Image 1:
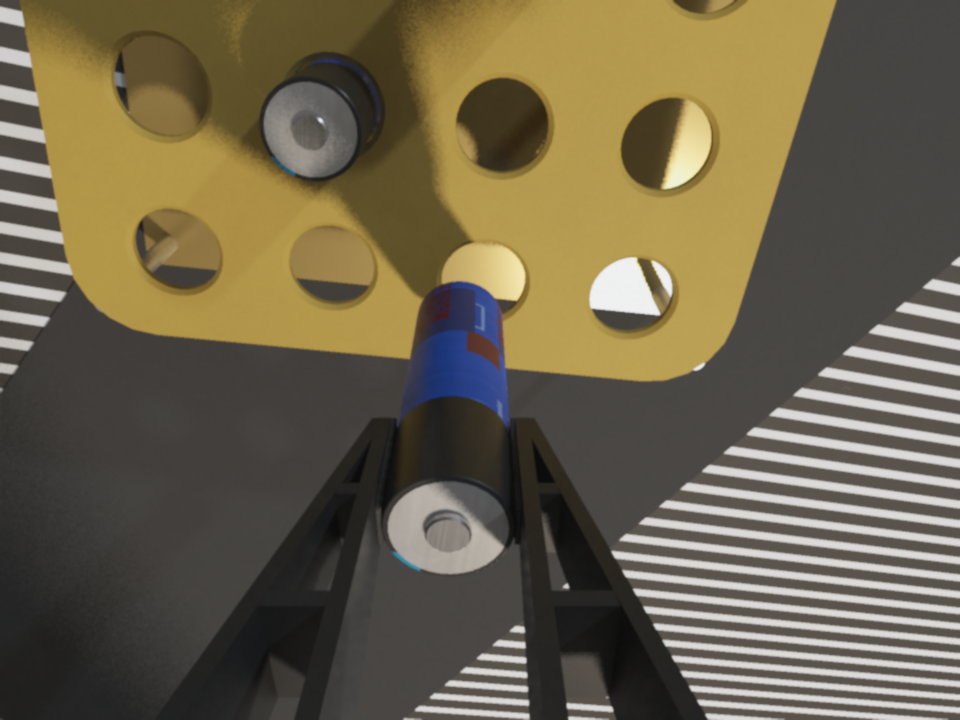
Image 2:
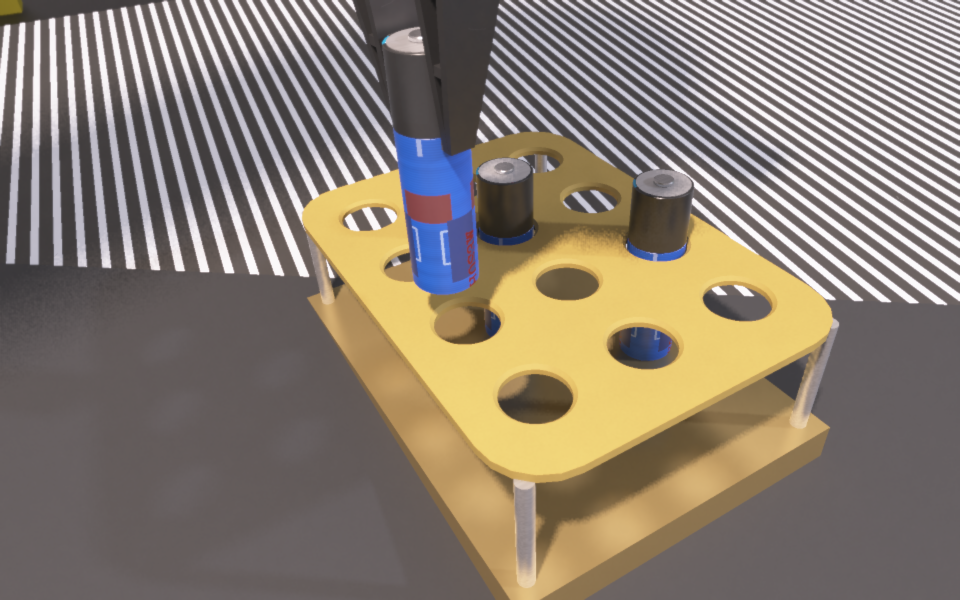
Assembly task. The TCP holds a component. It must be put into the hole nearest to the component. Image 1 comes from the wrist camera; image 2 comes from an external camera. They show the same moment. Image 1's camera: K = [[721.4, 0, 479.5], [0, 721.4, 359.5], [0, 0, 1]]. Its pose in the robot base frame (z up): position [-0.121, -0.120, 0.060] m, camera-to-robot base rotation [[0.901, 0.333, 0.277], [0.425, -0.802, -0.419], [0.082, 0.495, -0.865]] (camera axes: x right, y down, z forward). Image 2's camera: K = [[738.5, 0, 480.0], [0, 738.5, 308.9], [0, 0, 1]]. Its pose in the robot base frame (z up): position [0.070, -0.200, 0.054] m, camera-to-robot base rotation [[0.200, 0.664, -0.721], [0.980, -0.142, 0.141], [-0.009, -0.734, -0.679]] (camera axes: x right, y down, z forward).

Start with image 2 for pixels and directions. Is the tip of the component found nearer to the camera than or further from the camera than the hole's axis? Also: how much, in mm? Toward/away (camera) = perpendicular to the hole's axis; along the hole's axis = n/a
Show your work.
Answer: Image 2: tip at (446, 275), hole at (467, 319)
Image 1: tip at (459, 319), hole at (483, 283)
Let g be the gap along the axis, d the offset away from image 2's camera, and s the offset to the right in image 2
s ≈ -4.8 mm
In image 2 it looks 12.6 mm out along the axis: 0.77 g + 0.63 d + 0.01 s = 12.6
In image 1 it looks -5.1 mm across the axis (right is positive): -0.84 d + 0.54 s = -5.1
Solving: g = 14.0 mm, d = 3.0 mm
=> 3.0 mm further
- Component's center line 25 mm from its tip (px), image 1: (456, 379)
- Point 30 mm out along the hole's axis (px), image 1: (483, 344)
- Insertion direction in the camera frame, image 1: [0.00, -0.49, 0.87]
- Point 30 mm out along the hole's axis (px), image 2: (460, 230)
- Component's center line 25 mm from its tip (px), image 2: (438, 196)
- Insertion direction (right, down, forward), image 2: [0.05, 0.78, 0.62]
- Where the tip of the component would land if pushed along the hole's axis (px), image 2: (450, 314)
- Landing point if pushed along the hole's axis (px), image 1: (461, 293)

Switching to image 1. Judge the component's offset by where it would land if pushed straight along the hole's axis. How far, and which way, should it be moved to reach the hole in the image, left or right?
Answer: 5.0 mm right
